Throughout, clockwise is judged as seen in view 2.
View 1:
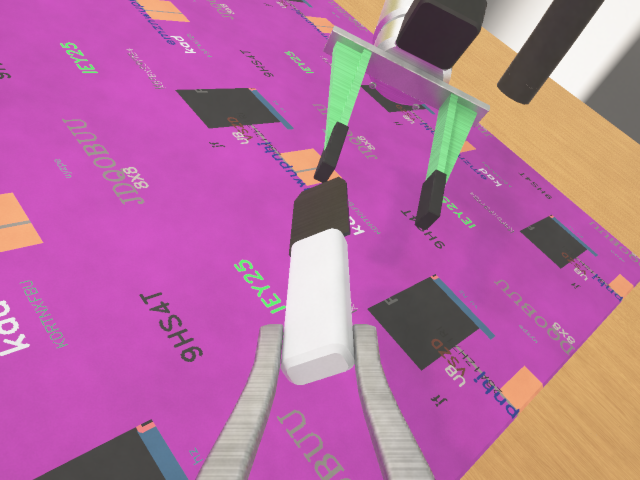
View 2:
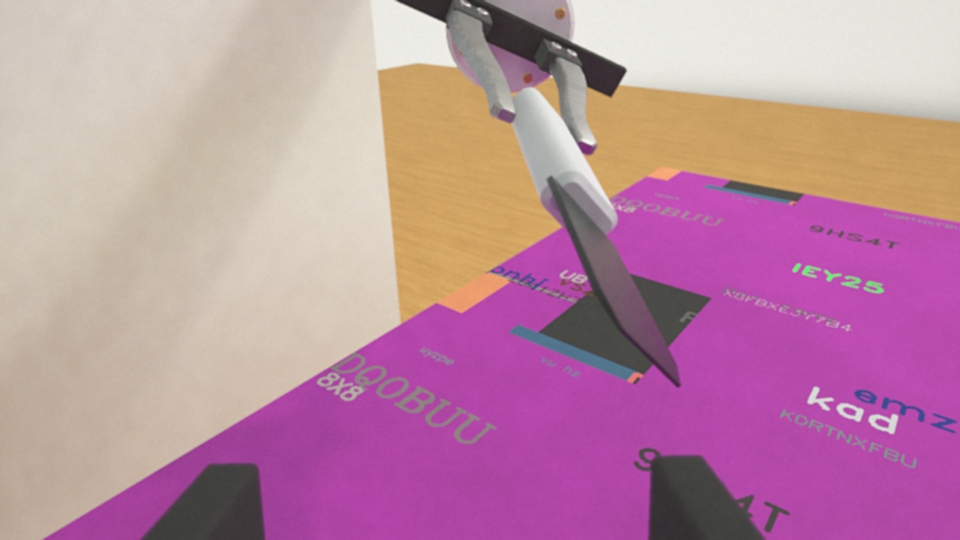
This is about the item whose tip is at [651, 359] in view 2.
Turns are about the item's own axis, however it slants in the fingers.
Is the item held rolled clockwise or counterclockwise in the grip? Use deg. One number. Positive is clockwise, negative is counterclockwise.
25
